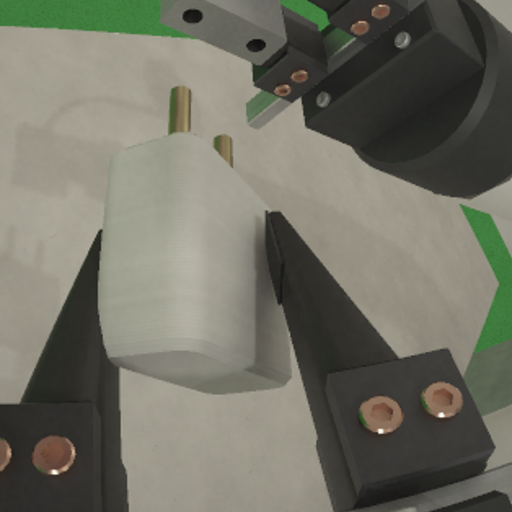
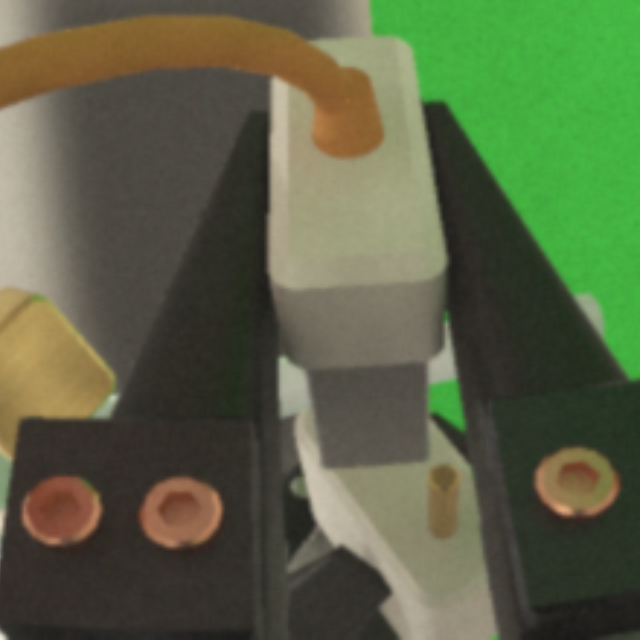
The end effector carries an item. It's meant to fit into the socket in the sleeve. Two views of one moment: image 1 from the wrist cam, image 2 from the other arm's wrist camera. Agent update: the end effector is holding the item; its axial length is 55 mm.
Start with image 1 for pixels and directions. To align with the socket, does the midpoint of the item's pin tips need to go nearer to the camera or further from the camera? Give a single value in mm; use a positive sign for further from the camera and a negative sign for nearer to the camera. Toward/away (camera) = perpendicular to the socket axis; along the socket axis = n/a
-1
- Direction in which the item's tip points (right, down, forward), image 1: [-0.06, -0.82, 0.57]

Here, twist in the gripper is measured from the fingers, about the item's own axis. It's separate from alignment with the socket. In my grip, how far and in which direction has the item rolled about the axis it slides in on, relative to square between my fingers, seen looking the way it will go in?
27° counterclockwise
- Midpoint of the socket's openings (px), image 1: (225, 31)
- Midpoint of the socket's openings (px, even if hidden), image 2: (365, 353)

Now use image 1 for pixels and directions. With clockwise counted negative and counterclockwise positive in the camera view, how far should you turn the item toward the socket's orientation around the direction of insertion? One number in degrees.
+28°

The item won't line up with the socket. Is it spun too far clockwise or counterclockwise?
It's spun 28° too far clockwise.
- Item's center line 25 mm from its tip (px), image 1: (202, 220)
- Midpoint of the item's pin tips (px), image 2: (403, 425)
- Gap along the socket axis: 24 mm
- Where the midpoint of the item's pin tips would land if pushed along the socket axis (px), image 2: (399, 319)

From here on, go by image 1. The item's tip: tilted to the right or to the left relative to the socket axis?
Right

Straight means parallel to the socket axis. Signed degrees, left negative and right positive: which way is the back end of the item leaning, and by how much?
-3°

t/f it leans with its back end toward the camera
true

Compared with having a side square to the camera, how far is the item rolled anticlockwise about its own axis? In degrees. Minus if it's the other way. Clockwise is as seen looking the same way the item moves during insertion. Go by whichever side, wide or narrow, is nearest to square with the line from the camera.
29
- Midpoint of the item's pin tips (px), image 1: (202, 116)
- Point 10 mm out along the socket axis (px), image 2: (369, 400)
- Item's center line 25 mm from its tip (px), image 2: (407, 498)
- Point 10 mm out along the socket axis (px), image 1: (228, 62)
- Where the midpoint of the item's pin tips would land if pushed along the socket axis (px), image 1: (199, 34)

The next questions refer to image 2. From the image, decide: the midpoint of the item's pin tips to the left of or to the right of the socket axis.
Right

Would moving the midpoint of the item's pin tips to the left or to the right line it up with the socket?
Left
